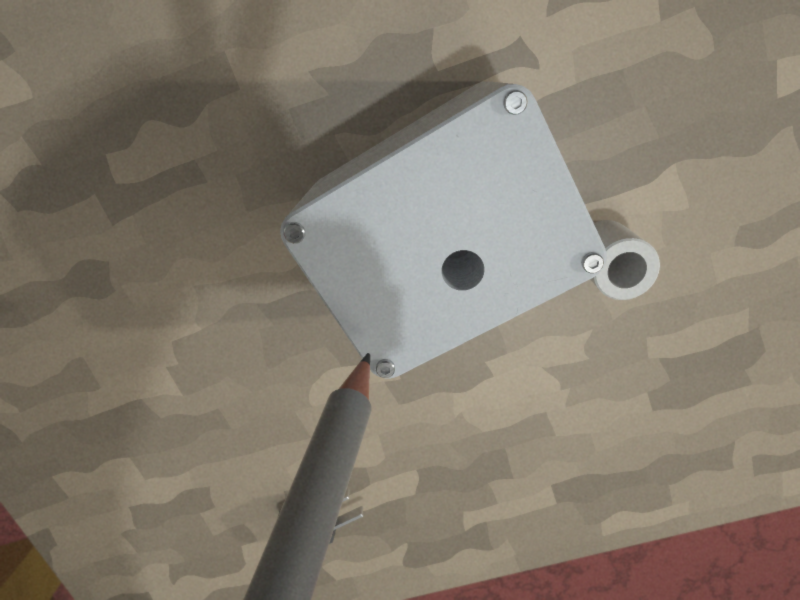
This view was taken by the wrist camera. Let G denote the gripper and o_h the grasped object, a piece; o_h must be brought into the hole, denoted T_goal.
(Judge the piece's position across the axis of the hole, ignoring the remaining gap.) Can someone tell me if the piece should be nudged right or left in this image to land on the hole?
It should be nudged right.
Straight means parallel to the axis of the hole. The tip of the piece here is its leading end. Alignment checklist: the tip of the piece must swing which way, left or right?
left
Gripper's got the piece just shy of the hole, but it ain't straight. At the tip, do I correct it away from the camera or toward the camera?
Away
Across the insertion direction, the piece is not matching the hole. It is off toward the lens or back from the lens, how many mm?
Back from the lens, 24.5 mm.
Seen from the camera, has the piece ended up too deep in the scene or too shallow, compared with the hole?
Too deep
